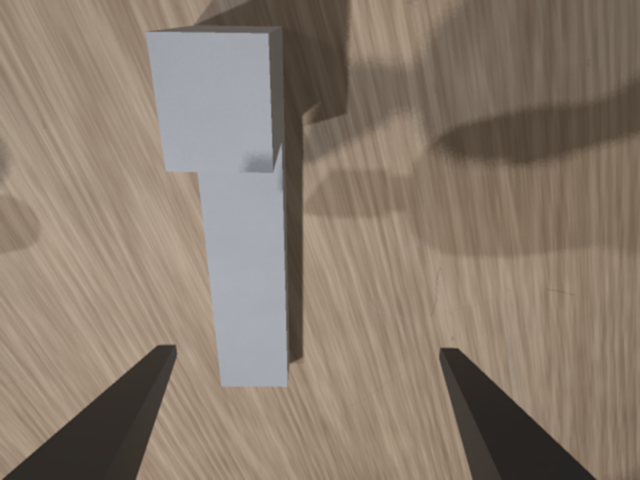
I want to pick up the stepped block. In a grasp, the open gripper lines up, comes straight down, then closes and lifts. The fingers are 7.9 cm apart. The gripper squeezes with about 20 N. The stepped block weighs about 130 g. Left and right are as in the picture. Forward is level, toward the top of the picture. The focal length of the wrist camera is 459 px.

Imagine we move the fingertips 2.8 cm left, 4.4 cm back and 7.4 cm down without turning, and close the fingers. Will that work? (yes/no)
yes

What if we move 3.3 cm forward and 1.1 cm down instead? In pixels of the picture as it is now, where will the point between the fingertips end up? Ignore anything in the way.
(307, 235)

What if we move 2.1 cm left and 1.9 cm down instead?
(246, 312)

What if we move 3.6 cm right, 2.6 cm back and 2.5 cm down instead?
(406, 359)

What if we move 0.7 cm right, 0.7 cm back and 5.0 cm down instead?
(329, 281)

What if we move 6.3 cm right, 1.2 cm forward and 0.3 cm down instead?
(521, 311)

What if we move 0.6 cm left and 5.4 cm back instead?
(292, 469)

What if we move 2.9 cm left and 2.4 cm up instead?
(193, 414)

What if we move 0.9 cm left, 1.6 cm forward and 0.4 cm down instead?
(277, 297)
